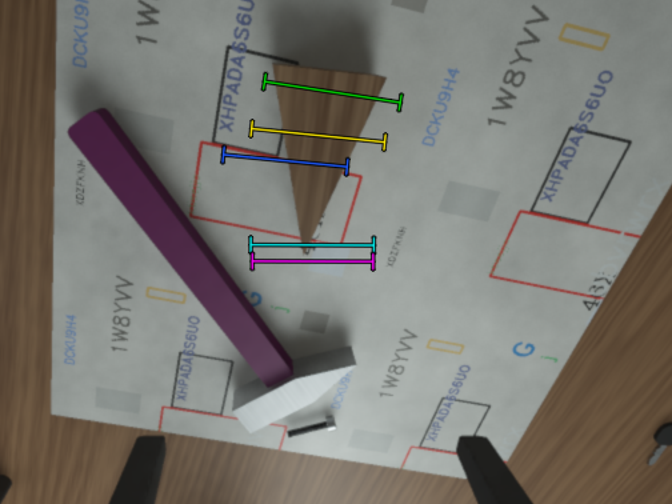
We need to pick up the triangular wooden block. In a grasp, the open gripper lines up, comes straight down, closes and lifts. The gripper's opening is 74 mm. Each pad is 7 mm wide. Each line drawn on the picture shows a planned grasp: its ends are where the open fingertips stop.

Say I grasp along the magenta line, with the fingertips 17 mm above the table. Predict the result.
The fingers miss it, and close on air.
